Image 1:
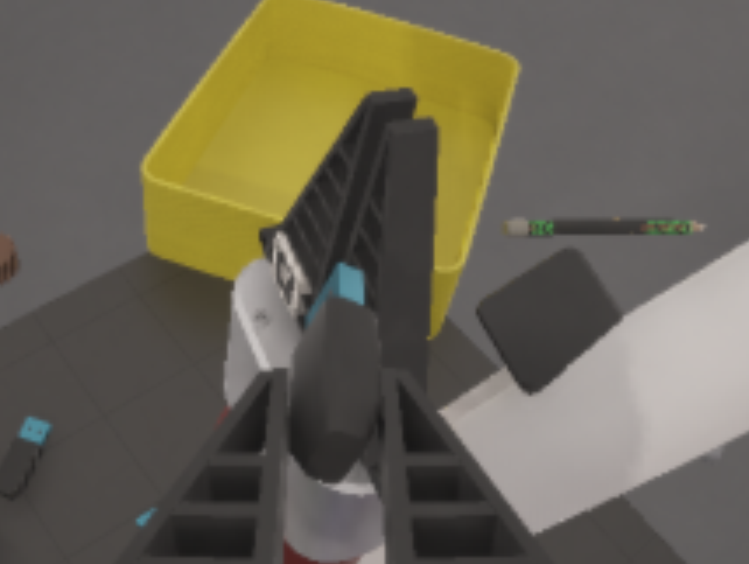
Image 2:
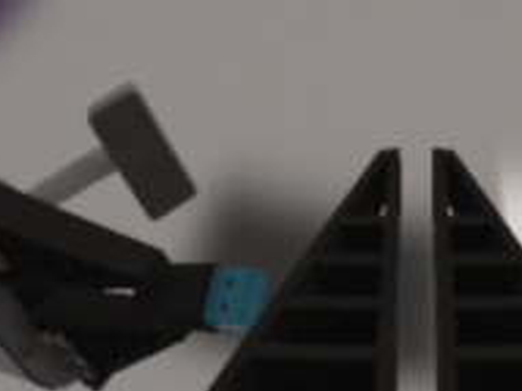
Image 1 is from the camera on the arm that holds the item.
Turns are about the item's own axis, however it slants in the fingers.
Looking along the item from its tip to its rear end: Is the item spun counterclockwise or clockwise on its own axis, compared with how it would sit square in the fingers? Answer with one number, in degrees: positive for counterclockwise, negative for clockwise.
27
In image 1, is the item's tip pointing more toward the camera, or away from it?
Away
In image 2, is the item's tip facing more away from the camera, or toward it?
Toward
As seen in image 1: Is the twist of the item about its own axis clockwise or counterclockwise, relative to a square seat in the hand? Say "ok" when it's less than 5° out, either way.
Clockwise
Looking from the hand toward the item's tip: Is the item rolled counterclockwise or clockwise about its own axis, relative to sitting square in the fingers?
Clockwise
